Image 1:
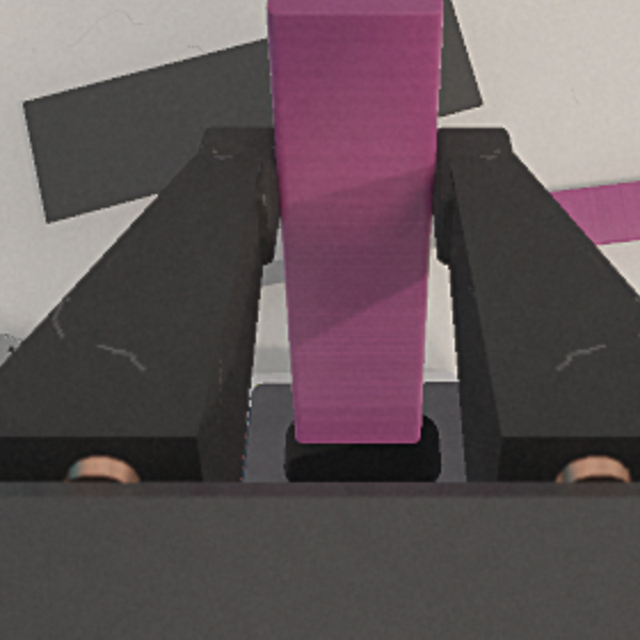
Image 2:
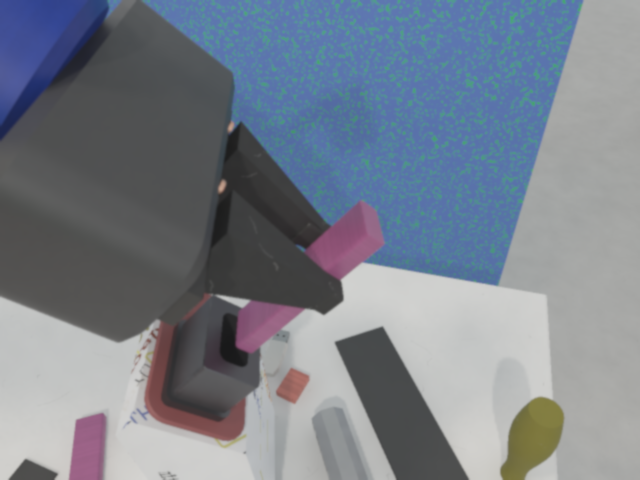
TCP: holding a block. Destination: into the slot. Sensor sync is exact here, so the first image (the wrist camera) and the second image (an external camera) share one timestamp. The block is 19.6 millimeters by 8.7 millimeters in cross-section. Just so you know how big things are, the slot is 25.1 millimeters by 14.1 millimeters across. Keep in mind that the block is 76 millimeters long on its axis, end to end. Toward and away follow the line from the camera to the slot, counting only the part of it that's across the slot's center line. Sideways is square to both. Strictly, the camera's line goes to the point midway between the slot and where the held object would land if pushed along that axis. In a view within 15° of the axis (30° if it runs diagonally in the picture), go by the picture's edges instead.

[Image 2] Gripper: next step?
It's lined up and straight, so slide it straight in.
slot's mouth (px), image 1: (362, 449)
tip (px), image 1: (357, 420)
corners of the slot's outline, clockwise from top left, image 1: (287, 413), (436, 412), (443, 489), (282, 490)
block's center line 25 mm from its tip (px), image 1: (357, 311)
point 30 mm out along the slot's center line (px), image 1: (362, 321)
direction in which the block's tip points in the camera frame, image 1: [0.00, 0.83, 0.56]
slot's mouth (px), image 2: (235, 339)
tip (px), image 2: (245, 331)
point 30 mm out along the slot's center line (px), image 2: (278, 301)
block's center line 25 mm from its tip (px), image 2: (281, 300)
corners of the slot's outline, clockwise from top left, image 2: (223, 310), (249, 321), (247, 369), (218, 358)
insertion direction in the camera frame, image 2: [-0.65, 0.59, 0.47]
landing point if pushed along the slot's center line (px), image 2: (237, 338)
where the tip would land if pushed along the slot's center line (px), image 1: (358, 444)

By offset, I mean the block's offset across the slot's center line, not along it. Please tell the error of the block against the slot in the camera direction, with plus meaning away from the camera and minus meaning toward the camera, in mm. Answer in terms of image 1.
+1.1 mm
